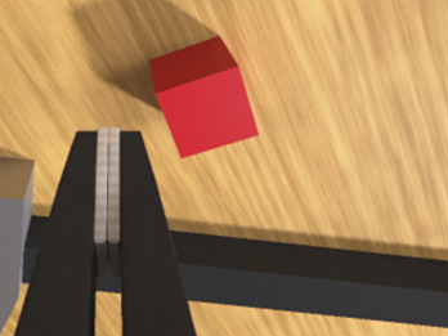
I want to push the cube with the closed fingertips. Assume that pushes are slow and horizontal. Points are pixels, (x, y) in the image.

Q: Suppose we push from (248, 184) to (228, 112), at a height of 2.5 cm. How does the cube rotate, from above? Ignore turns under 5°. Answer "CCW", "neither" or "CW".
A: CCW
